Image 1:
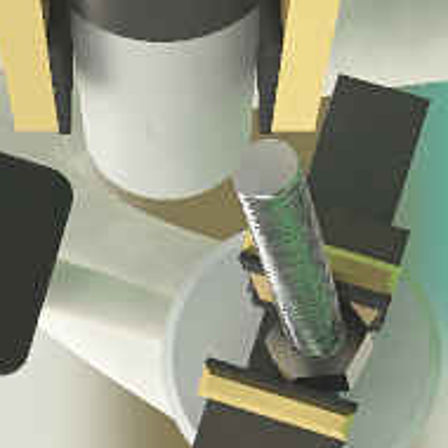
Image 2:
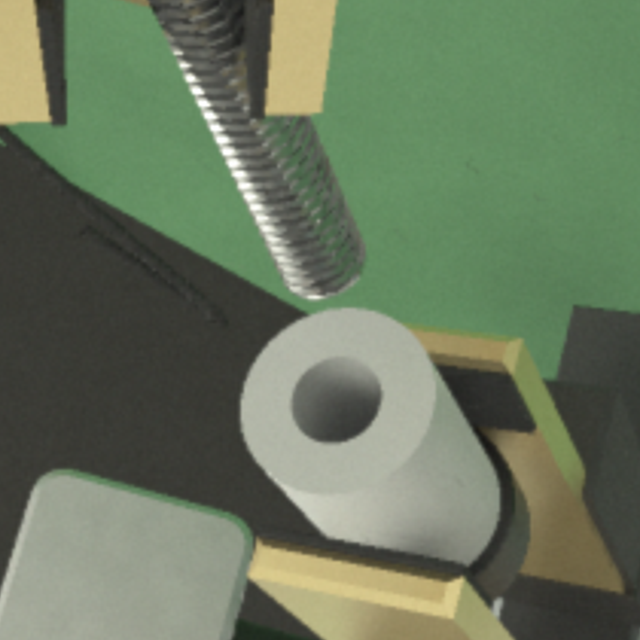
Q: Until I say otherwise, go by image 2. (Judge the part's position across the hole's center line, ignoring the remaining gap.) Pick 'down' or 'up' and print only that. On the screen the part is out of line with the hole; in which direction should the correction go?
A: down
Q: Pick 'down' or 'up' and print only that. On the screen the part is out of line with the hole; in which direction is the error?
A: up
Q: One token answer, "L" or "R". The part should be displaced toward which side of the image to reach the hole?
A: L
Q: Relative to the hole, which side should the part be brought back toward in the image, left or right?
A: Left
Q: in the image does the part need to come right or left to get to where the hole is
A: left
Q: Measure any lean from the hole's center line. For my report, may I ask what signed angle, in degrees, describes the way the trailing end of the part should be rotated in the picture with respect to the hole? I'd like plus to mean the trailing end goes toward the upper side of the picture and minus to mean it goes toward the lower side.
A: -13.7°
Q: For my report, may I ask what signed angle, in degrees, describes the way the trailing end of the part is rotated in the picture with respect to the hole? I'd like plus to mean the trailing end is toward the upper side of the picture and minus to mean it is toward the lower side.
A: +13.7°
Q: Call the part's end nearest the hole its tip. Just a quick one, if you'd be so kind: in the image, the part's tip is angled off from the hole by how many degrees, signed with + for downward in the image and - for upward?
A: +13.7°
